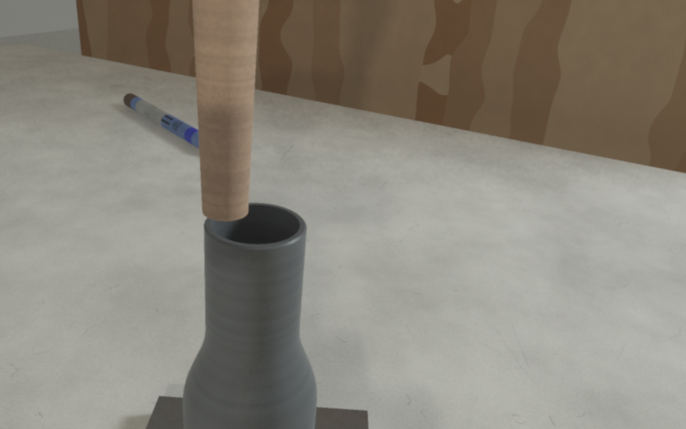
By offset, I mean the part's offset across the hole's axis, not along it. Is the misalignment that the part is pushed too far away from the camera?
No
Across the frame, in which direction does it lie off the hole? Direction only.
left
